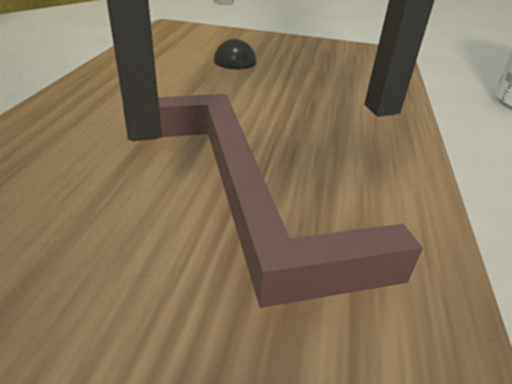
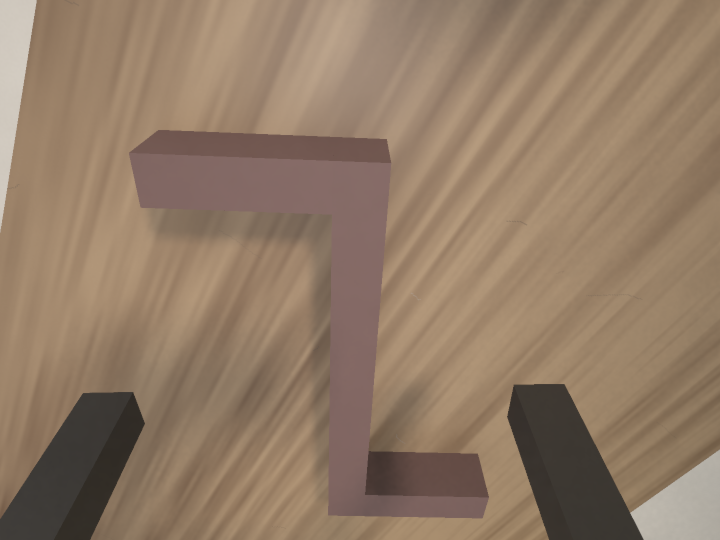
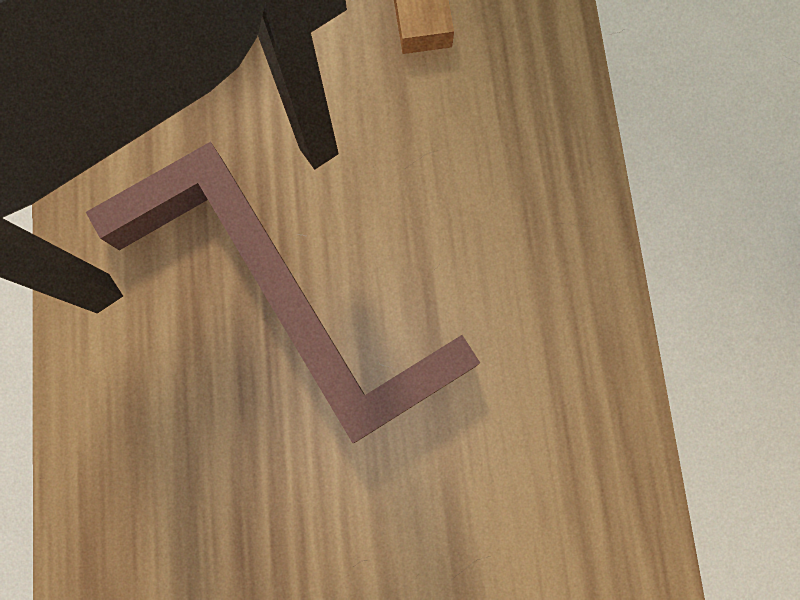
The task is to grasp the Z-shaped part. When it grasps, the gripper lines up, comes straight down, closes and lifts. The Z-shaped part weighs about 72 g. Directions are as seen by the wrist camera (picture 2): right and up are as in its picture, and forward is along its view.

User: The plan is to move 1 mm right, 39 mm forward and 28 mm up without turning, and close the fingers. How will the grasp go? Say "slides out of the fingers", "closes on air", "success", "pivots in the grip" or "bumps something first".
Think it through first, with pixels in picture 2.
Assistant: Open fingertips: (198, 285) and (474, 279)
Their height above the table: 6 mm
Way in: clear.
The fingers overlap it by 15 mm from their tips.
Width at the pads: 14 mm
Once gripped, the pads press on it head-on.
Weight: about 72 g
Center of mass: (352, 361), 31 mm horizontally from the middle of where it's gripped
The pads can hold that.
Answer: success
